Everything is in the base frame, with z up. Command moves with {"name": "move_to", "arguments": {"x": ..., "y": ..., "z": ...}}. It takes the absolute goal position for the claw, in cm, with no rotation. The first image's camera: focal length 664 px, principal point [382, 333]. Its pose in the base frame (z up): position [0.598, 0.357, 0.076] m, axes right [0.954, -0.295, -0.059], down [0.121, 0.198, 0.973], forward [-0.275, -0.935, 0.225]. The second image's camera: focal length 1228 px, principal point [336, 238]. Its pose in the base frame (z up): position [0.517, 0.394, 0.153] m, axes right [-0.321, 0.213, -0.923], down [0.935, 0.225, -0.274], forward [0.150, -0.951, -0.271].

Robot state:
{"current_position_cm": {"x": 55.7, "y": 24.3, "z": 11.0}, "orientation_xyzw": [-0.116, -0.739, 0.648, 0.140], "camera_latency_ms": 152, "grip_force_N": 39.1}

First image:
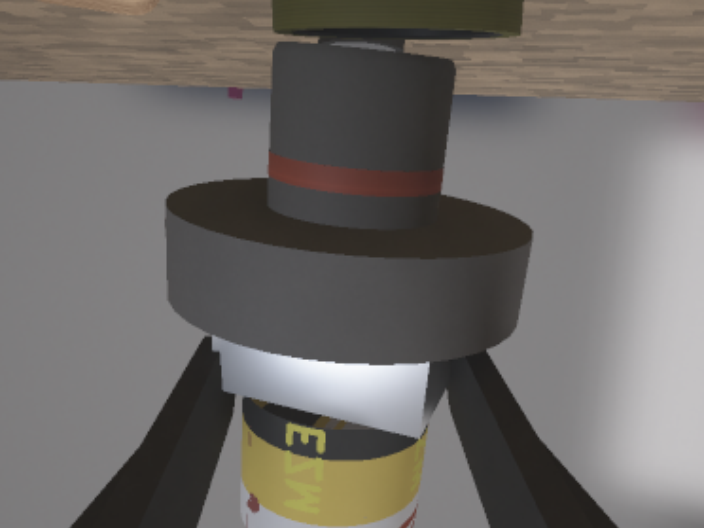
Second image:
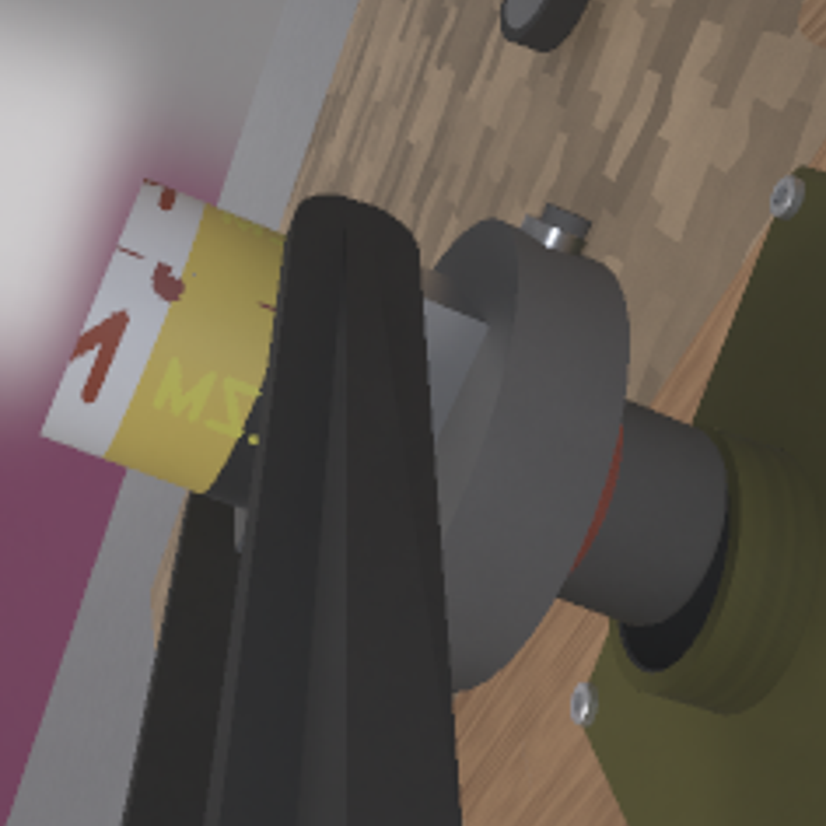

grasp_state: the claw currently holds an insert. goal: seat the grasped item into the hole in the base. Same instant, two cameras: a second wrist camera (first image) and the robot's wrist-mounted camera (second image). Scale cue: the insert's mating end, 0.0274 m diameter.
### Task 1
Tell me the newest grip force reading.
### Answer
39.1 N
